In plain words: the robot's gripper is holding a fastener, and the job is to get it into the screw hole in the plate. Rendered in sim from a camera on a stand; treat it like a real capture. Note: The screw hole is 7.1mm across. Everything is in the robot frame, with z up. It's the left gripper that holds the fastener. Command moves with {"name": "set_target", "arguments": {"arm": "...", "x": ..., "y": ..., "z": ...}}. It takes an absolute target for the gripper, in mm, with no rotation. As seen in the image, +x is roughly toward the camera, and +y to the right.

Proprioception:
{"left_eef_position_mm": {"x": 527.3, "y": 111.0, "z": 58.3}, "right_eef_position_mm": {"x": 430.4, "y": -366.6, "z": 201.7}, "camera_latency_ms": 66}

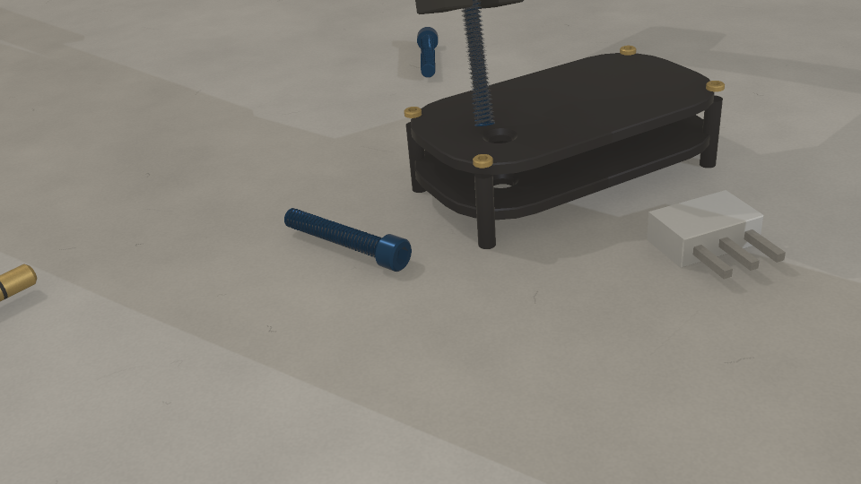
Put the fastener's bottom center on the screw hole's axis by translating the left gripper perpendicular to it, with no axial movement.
{"name": "set_target", "arguments": {"arm": "left", "x": 530.0, "y": 115.0, "z": 58.3}}

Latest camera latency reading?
66 ms
